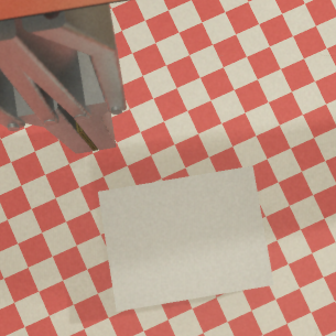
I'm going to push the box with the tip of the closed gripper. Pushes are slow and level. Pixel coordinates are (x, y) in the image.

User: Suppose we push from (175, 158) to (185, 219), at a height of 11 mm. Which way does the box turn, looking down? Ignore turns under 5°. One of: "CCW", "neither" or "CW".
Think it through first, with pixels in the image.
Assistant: In the image, it goes mostly down.
The center of mass is at (186, 240).
The push's line passes through the center of mass.
Pushing down, through the center of mass, slides it with almost no turn.
Answer: neither
